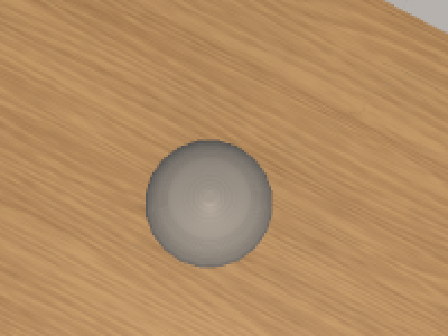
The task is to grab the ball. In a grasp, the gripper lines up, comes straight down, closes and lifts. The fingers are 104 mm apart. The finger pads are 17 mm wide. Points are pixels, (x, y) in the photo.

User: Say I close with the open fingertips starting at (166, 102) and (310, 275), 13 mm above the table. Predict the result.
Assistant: It's held firmly, and lifts cleanly.
